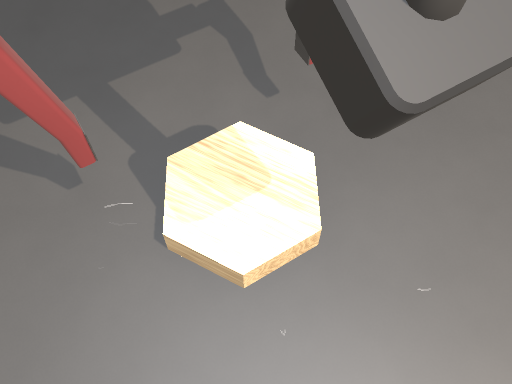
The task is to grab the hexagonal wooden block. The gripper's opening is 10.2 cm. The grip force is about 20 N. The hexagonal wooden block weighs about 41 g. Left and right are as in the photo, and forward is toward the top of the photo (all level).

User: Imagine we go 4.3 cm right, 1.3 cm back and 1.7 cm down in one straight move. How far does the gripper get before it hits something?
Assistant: All the way
